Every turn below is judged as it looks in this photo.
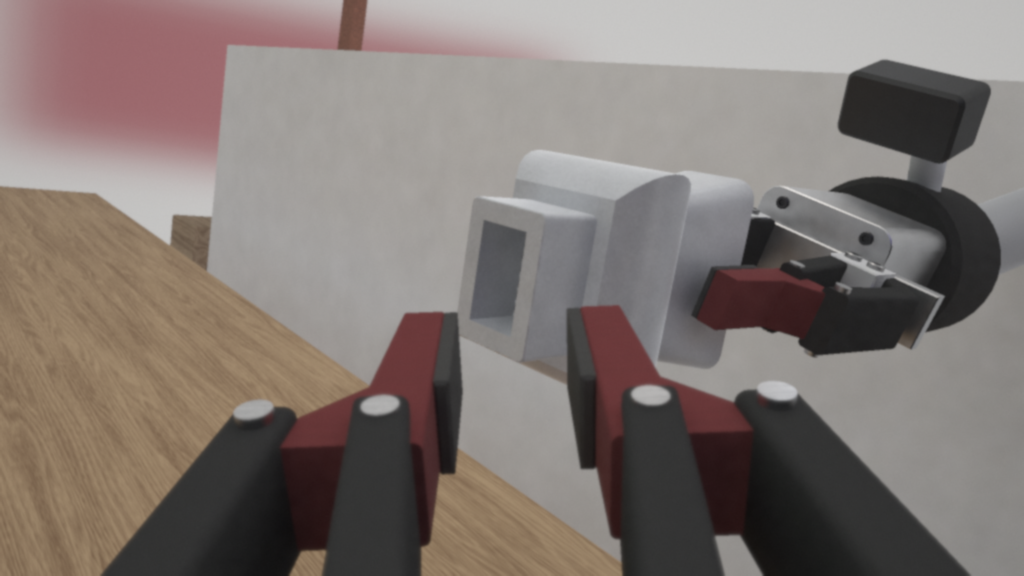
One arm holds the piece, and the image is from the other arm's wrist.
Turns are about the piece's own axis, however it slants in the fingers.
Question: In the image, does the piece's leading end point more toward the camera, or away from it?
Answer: toward

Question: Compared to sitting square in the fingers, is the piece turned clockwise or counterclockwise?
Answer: counterclockwise

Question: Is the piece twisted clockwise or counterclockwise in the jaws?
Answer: counterclockwise
